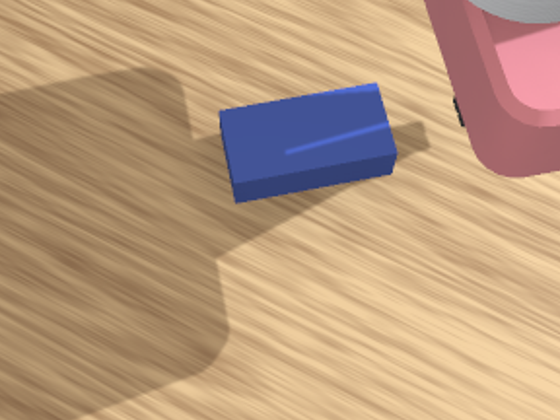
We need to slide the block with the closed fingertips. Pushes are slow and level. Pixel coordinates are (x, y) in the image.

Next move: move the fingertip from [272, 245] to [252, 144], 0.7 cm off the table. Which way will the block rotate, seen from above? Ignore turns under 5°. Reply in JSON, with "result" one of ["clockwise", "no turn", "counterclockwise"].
{"result": "clockwise"}
